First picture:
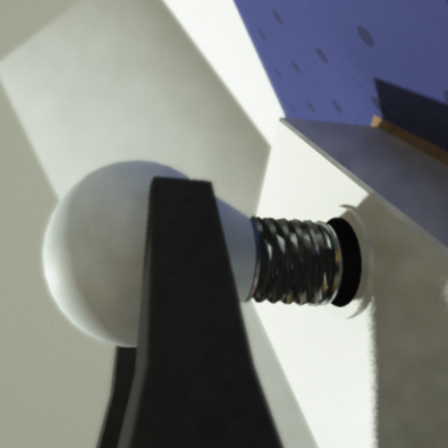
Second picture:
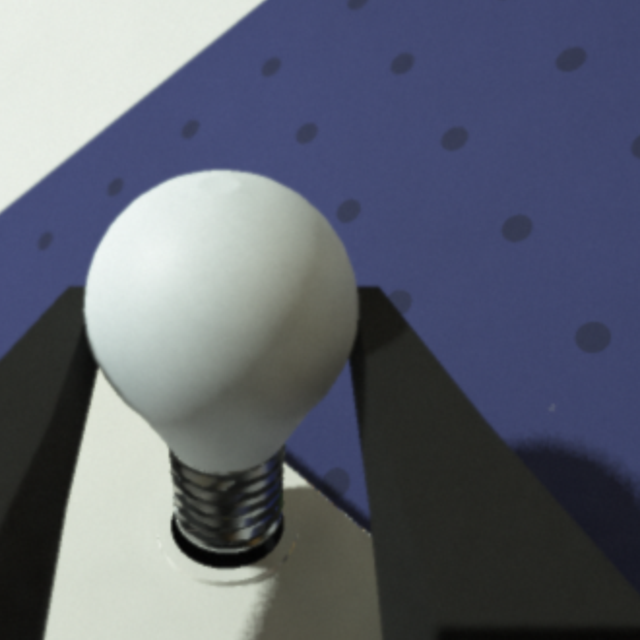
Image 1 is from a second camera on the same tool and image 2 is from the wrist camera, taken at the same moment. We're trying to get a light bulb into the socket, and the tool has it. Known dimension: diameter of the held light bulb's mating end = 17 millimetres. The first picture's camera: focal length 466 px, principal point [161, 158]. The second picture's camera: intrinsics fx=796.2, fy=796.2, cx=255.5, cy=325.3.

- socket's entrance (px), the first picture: [336, 261]
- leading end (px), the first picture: [322, 263]
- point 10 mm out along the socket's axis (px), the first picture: [289, 258]
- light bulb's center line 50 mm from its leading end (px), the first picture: [68, 245]
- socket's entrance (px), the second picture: [227, 522]
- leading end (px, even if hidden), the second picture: [229, 511]
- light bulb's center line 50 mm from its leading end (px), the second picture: [219, 218]
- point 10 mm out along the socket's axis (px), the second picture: [226, 477]
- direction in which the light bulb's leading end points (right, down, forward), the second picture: [0.00, 0.82, 0.57]
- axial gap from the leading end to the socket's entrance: 3.3 mm
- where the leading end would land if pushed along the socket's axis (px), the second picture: [229, 525]
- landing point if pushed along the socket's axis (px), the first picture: [337, 264]
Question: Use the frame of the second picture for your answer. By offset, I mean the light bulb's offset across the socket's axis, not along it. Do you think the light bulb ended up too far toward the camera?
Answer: Yes
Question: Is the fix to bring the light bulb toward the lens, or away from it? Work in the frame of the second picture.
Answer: Away from the lens, 0.7 mm.
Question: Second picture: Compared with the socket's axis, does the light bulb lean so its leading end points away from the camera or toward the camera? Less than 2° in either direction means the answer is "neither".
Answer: neither
